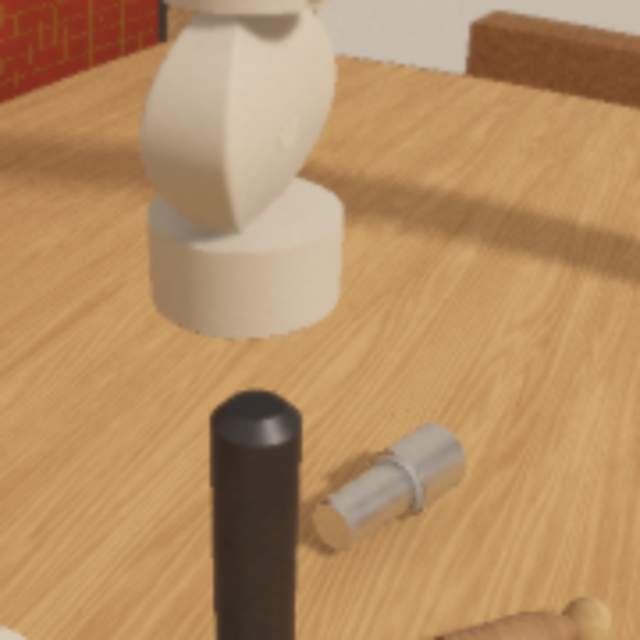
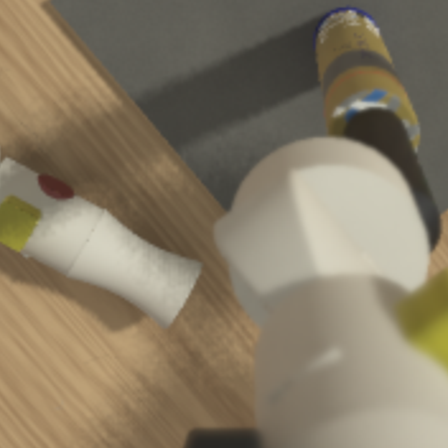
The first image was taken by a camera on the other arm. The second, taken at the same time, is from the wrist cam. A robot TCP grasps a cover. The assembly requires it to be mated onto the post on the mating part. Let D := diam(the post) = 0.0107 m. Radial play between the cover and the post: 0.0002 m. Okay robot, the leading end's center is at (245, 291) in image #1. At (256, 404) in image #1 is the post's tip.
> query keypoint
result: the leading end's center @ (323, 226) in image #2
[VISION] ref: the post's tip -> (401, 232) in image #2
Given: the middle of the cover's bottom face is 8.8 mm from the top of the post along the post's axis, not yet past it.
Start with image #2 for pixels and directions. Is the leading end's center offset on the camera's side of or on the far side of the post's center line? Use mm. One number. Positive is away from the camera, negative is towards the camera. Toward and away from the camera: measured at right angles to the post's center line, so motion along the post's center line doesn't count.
-6

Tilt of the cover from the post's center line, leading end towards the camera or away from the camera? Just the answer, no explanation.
towards

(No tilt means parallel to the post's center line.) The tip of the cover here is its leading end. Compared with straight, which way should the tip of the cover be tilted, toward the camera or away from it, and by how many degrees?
Away from the camera, 3.1°

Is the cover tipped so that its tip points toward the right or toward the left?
Its tip points toward the left.

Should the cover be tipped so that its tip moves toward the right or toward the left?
Its tip should move toward the right.
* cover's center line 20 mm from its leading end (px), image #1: (245, 131)
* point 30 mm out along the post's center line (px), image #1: (264, 147)
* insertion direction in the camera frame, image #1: [-0.09, 0.84, 0.54]
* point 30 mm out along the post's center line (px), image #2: (427, 323)
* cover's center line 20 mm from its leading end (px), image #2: (336, 294)
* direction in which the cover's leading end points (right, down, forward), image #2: [-0.12, -0.29, 0.95]
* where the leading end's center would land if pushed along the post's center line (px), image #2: (321, 204)
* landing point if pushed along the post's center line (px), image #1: (244, 357)

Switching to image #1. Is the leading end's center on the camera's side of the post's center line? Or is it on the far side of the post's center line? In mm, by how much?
far side, 11 mm
